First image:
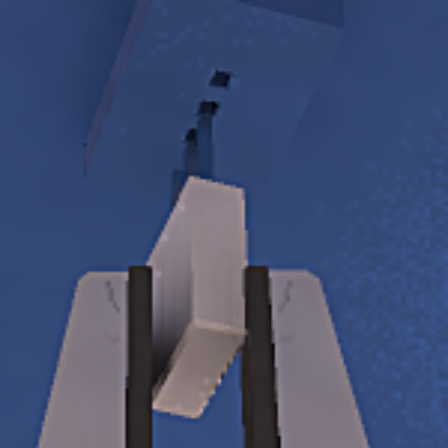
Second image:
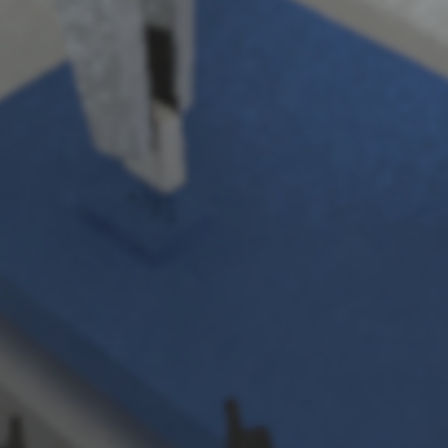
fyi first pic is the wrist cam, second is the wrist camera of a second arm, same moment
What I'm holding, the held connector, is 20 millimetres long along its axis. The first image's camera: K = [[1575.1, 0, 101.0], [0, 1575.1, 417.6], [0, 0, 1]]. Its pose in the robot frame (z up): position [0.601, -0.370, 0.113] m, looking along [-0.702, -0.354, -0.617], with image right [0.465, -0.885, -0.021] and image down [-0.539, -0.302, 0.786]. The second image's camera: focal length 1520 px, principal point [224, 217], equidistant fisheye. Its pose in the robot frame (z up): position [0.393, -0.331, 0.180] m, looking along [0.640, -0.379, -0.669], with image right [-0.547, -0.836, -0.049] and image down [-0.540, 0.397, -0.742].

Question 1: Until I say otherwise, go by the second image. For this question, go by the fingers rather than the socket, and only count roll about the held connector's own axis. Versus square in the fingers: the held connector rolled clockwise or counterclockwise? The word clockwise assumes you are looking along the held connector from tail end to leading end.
clockwise
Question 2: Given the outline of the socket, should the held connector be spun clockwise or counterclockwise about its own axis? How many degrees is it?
counterclockwise, 1°
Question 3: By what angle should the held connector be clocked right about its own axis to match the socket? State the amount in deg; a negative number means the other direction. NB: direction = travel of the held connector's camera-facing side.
1
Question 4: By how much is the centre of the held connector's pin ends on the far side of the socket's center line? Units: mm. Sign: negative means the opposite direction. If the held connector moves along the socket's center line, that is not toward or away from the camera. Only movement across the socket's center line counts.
-3
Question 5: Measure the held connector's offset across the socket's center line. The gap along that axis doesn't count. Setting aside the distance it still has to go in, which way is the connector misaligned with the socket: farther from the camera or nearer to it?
Nearer
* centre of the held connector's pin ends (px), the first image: [191, 147]
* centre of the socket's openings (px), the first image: [207, 109]
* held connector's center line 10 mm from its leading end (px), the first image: [193, 255]
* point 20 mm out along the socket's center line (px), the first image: [215, 340]
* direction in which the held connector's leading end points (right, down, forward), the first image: [0.02, -0.79, 0.62]
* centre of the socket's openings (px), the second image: [144, 204]
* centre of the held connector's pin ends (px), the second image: [159, 213]
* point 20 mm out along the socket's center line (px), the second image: [132, 97]
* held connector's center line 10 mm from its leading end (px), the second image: [154, 161]
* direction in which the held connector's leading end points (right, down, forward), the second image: [0.05, 0.74, 0.67]
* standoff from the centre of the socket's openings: 0 mm
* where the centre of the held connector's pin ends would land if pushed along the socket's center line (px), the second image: [159, 214]
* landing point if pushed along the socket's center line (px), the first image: [191, 146]
